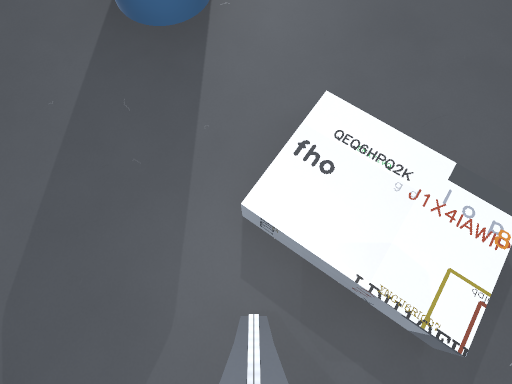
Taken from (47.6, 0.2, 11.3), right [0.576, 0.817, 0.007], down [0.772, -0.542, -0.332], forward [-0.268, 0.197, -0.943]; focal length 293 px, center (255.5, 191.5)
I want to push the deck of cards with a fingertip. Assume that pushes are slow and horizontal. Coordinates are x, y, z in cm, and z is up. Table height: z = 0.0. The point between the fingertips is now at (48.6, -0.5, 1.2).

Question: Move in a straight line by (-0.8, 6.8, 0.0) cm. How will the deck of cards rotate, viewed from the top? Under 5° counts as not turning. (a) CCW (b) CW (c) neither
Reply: c
